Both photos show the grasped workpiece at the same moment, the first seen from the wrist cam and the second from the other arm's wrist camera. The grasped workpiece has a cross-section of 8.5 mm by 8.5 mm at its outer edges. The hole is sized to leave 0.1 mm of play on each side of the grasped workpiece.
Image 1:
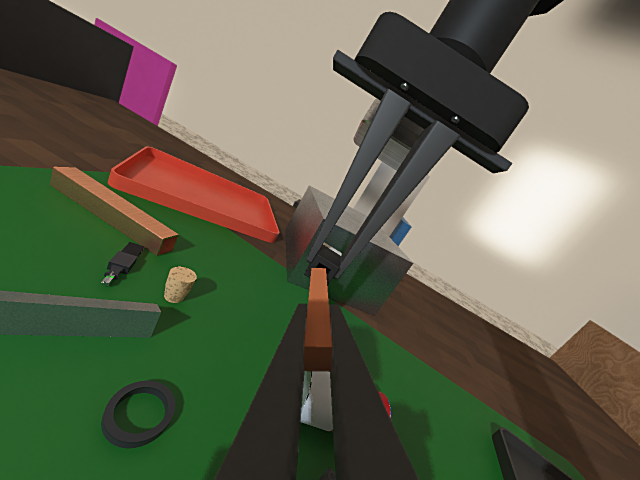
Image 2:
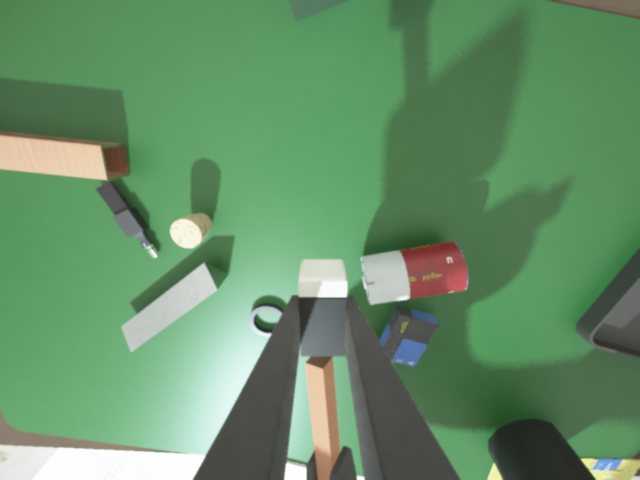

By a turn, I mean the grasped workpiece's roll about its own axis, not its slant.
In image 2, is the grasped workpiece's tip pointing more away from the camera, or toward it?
Toward
